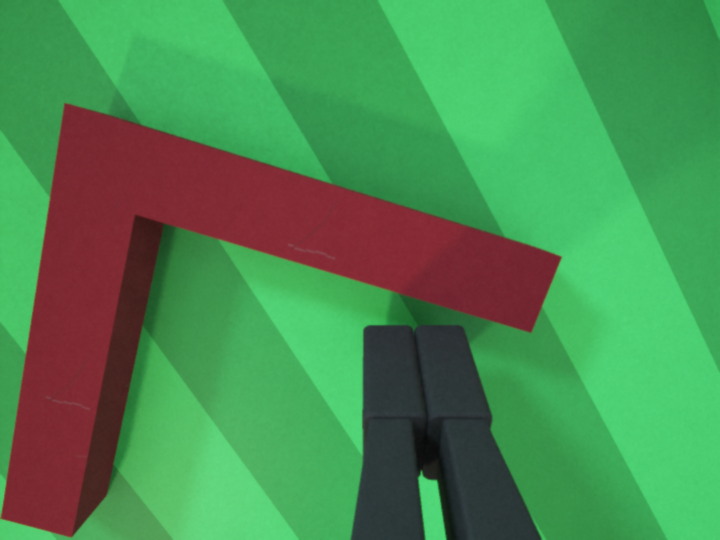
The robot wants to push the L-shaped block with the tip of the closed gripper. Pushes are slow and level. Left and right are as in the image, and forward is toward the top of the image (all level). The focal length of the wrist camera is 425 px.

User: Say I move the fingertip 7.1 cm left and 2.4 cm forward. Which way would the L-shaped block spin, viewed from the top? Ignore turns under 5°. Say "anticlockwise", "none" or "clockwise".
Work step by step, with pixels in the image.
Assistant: The push goes from (411, 355) to (76, 248).
In the image, it goes mostly left.
The center of mass is at (207, 286). Projected to the push's height, it's at (203, 289).
The push's line passes through the center of mass.
Pushing left, through the center of mass, slides it with almost no turn.
Answer: none

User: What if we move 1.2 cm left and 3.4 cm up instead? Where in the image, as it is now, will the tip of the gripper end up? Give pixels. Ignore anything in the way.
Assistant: (352, 451)

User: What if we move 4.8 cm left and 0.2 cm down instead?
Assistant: (197, 351)

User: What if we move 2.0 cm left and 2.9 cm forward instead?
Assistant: (319, 222)

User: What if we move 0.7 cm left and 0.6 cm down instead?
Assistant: (379, 346)

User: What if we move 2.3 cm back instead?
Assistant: (409, 447)
